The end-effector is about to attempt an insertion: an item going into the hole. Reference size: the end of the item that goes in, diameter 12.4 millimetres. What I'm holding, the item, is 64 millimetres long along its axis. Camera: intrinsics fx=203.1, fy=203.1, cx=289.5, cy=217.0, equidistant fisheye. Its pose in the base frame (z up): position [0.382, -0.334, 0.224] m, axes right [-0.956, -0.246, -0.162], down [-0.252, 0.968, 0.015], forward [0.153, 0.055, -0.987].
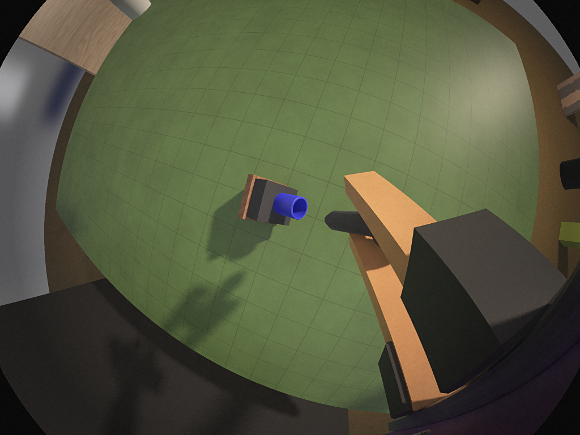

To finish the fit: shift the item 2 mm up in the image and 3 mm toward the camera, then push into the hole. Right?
No. Tilt the item's back end 5° down in the image and 22° away from the camera, pivoting on its leading end. Then make that move, and push it straight in.

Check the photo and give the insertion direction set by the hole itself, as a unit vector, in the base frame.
[0.81, 0.00, -0.59]

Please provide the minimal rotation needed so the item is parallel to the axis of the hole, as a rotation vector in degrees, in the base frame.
[-3, -22, -5]

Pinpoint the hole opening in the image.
(299, 208)

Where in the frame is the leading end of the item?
(328, 219)

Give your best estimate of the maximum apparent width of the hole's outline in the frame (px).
20 px

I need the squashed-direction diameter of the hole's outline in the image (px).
13 px

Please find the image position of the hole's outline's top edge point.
(302, 198)

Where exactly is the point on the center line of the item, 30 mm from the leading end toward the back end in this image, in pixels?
(359, 222)

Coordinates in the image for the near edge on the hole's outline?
(293, 206)

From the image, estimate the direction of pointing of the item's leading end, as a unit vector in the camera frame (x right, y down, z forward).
[-0.39, -0.05, 0.92]

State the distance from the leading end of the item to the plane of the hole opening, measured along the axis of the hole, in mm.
25 mm

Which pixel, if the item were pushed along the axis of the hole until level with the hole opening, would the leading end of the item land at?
(301, 212)

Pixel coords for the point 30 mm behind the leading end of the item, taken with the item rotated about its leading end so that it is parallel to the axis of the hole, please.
(369, 231)

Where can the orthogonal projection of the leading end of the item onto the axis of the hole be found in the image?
(327, 215)
